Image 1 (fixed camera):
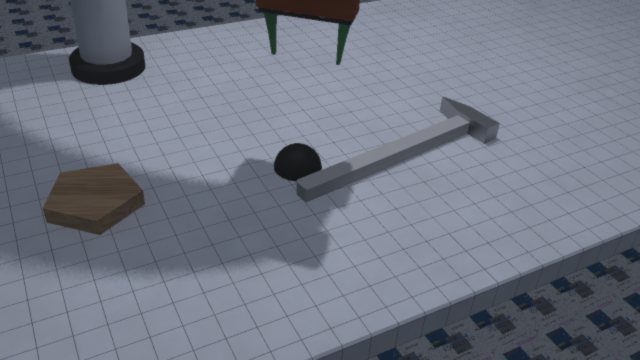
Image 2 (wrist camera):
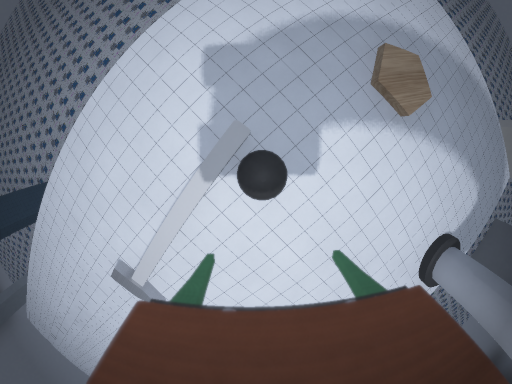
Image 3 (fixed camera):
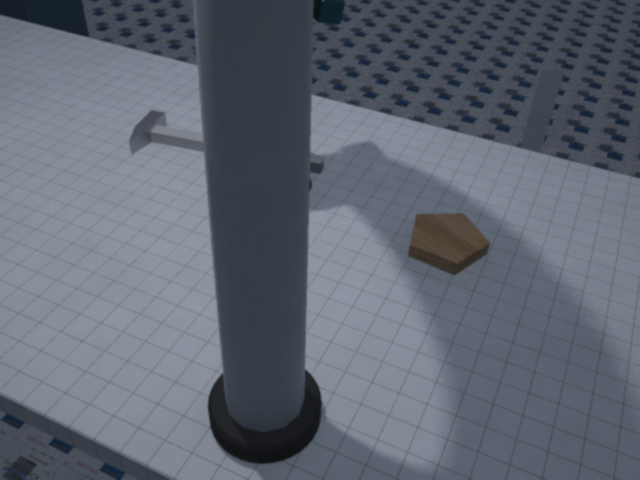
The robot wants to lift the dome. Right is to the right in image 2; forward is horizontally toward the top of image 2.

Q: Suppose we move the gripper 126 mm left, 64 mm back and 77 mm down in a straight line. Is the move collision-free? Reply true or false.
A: true
